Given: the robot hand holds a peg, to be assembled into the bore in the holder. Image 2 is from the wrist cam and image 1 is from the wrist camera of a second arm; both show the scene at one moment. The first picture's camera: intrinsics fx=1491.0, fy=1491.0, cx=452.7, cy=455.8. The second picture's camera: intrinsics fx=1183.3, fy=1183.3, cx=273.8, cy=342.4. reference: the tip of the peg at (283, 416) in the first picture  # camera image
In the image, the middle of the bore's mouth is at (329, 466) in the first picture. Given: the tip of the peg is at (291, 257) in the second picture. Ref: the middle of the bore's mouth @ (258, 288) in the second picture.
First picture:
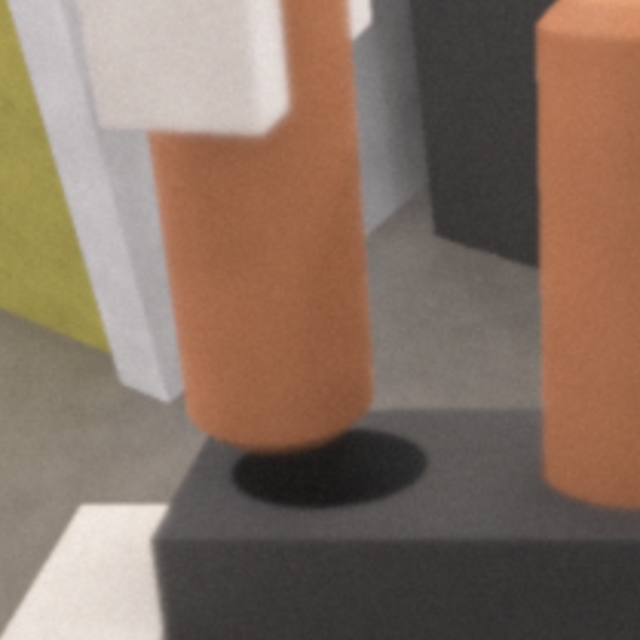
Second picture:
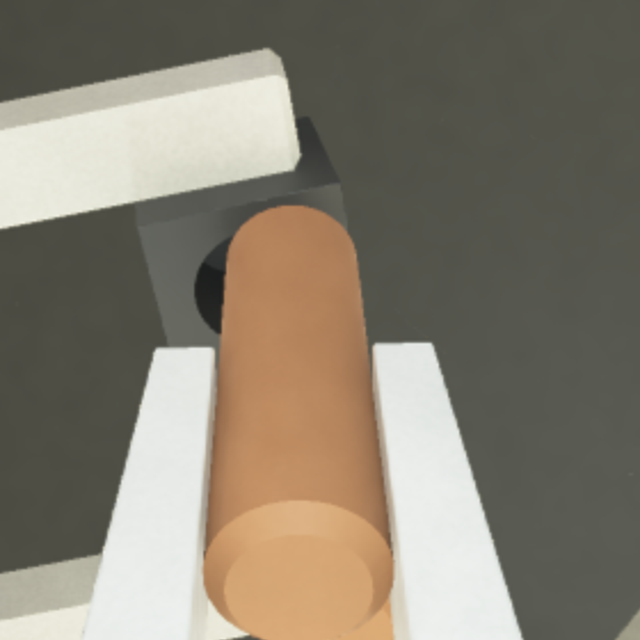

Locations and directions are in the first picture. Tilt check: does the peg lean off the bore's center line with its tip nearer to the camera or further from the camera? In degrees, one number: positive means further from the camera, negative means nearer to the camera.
8
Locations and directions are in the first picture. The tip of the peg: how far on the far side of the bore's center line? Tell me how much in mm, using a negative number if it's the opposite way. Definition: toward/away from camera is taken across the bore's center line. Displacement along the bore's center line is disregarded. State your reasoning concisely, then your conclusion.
The first picture: tip at (283, 416), bore at (329, 466)
The second picture: tip at (291, 257), bore at (258, 288)
Let g be the gap along the axis, d the offset away from the first picture's camera, and s the offset to the right in the first picture
s ≈ -3.5 mm
In the first picture it looks 4.5 mm out along the axis: 0.91 g + 0.41 d + 0.01 s = 4.5
In the second picture it looks 4.8 mm across the axis (right is positive): 0.99 d + 0.16 s = 4.8
Solving: g = 2.5 mm, d = 5.4 mm
So: 5.4
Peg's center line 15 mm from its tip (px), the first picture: (265, 251)
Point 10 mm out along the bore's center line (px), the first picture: (320, 351)
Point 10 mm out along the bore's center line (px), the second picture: (268, 326)
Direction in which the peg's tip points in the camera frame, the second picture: [0.00, -0.52, 0.85]
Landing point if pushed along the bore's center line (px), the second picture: (288, 249)
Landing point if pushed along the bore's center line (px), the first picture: (285, 443)
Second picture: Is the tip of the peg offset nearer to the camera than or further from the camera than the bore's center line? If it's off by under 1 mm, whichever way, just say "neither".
Nearer
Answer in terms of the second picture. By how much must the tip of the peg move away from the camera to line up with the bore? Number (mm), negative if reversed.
4.1
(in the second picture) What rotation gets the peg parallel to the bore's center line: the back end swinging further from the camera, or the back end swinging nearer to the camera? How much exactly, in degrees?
0°
